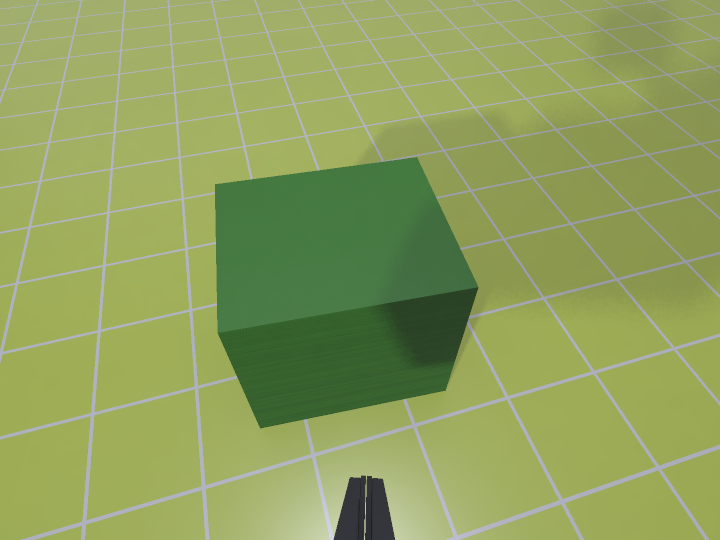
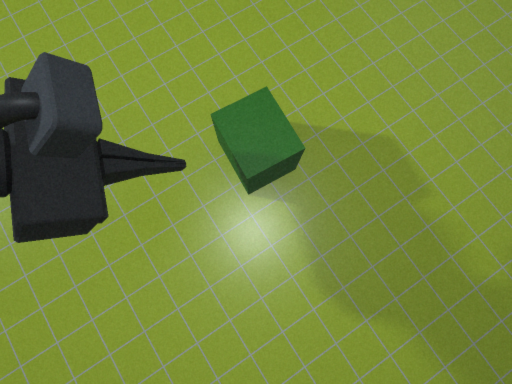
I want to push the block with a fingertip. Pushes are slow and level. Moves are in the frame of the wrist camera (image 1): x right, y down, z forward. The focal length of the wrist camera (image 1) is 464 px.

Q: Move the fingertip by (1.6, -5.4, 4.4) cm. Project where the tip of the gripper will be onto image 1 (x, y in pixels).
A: (413, 267)

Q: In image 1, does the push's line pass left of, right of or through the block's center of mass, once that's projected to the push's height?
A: Right of it

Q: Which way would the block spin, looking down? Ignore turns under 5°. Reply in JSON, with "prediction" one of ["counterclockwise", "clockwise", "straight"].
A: {"prediction": "counterclockwise"}
